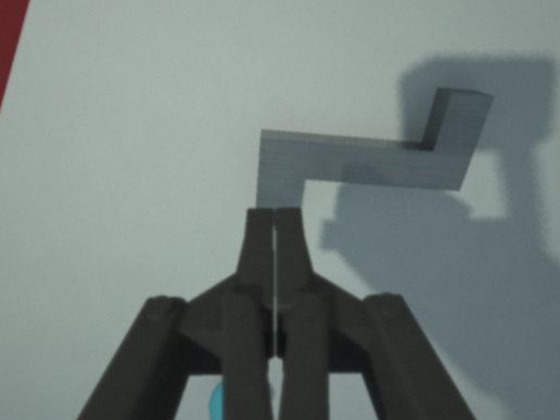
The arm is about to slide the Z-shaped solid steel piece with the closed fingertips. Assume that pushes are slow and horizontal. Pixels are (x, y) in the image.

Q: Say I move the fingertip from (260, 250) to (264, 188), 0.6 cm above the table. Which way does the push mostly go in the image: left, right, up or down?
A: up

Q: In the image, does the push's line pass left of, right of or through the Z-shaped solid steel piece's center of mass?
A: Left of it

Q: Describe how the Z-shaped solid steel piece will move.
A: It slides, and turns clockwise by about 15° (seen from above).
